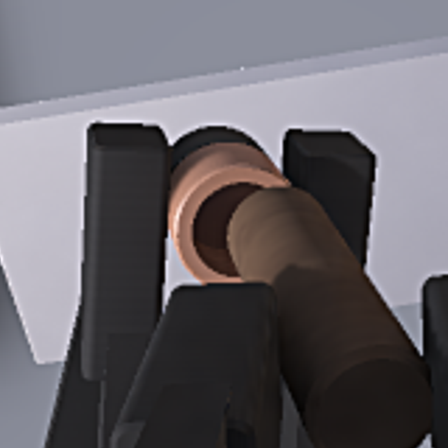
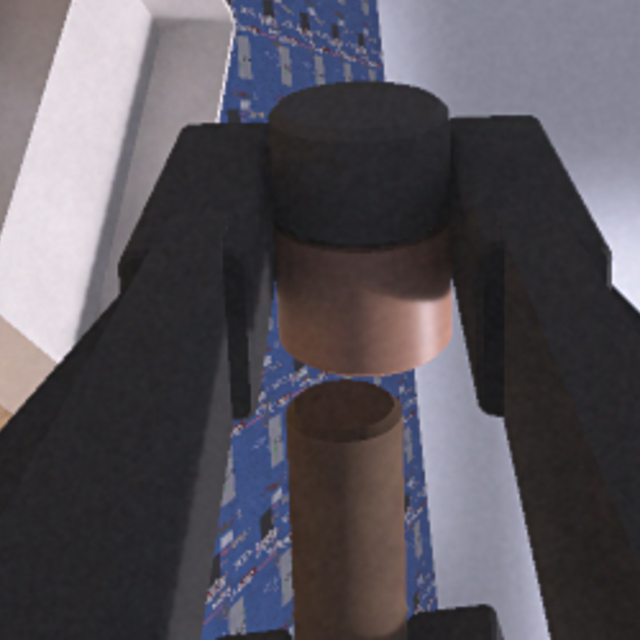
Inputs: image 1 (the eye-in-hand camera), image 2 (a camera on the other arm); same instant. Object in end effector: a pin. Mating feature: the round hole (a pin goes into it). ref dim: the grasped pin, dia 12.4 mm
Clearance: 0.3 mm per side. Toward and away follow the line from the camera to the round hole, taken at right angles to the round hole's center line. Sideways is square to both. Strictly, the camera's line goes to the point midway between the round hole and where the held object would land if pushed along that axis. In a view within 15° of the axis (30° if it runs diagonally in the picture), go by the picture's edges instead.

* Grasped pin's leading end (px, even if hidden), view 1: (276, 231)
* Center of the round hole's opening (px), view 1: (241, 230)
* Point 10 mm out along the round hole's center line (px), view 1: (254, 254)
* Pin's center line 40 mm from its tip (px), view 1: (361, 388)
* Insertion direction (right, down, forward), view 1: [-0.21, -0.25, 0.95]
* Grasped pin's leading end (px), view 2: (343, 403)
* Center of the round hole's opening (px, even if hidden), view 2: (365, 332)
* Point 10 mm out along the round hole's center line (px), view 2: (367, 420)
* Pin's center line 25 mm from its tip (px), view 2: (350, 614)
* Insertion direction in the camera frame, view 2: [-0.04, -0.97, -0.23]
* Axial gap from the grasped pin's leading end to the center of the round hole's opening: 10 mm
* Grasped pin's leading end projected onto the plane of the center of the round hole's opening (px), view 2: (340, 319)
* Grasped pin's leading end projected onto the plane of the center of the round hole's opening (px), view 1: (261, 209)

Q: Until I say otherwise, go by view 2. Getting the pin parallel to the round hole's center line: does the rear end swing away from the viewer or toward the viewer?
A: Away

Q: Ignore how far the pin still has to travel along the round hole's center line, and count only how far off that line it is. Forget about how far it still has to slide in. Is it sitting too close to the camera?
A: No

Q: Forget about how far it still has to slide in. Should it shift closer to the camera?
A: Yes
